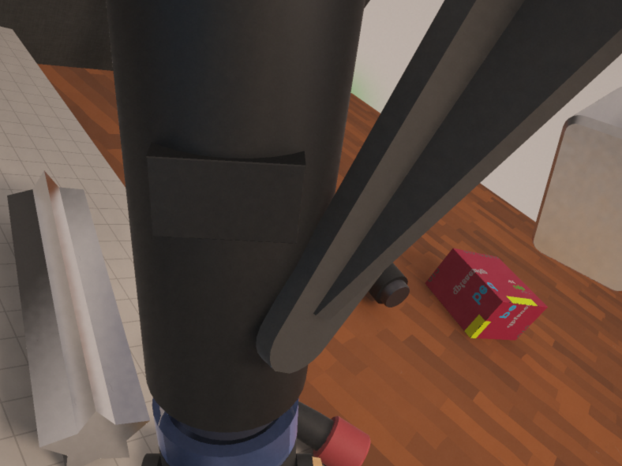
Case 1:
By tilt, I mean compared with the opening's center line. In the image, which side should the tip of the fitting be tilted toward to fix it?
Right

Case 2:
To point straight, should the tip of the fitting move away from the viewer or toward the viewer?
toward
